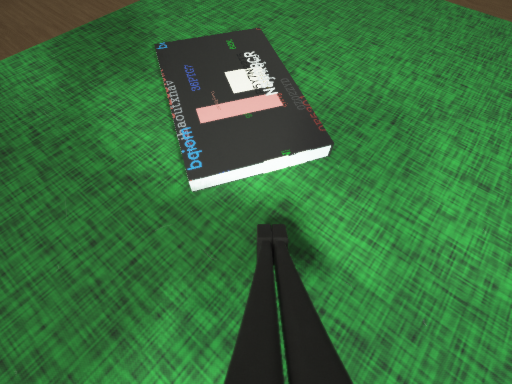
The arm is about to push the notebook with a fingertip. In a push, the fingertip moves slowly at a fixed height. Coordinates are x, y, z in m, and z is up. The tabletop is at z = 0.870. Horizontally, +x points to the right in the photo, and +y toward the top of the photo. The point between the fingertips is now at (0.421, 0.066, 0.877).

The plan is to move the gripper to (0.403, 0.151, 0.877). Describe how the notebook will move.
It slides along with almost no turn.

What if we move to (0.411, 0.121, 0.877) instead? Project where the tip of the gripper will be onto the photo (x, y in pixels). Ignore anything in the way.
(252, 154)

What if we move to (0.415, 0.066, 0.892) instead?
(259, 224)

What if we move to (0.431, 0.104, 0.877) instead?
(285, 177)

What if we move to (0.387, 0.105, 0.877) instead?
(211, 175)

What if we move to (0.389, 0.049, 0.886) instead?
(204, 261)
